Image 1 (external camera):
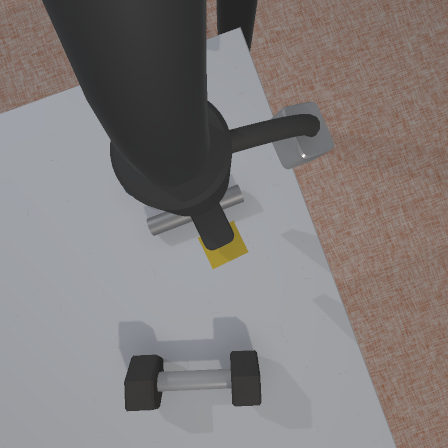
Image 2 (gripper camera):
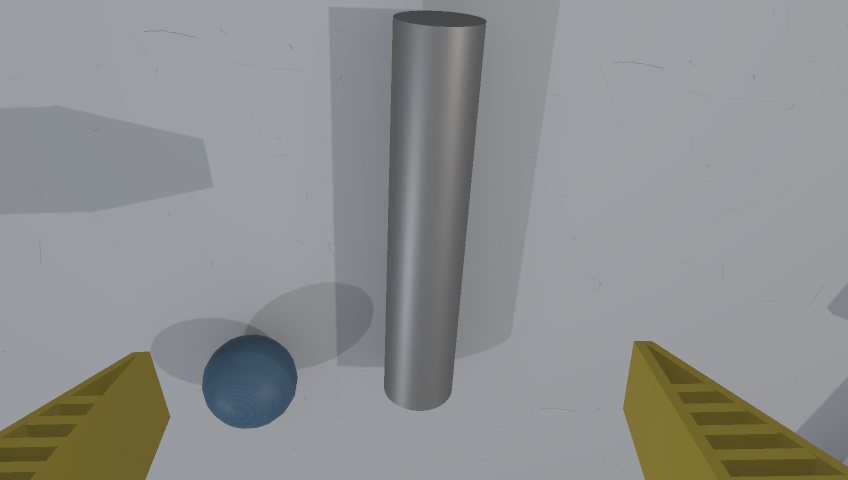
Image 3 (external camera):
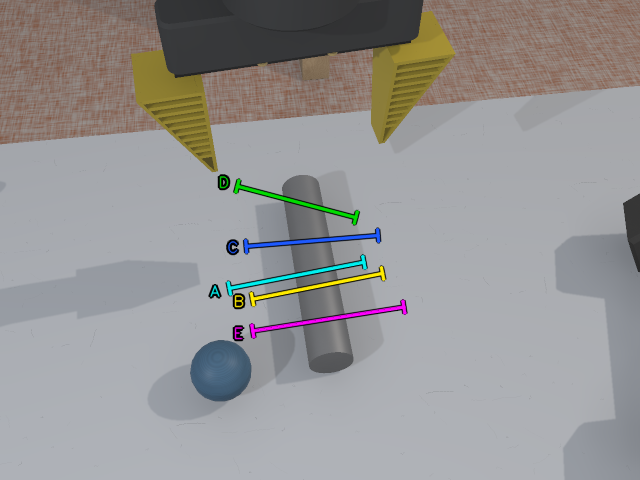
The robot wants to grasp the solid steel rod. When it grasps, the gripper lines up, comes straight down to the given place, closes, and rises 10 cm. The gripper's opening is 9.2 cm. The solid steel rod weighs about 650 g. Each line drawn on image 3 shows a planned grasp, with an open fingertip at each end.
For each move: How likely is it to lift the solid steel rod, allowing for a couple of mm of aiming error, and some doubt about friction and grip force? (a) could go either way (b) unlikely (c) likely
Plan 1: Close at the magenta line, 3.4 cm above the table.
b
